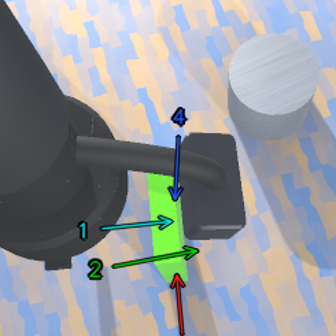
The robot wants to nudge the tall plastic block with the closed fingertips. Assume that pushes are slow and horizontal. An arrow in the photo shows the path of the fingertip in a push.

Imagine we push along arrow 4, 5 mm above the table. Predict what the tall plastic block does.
It slides along with almost no turn.
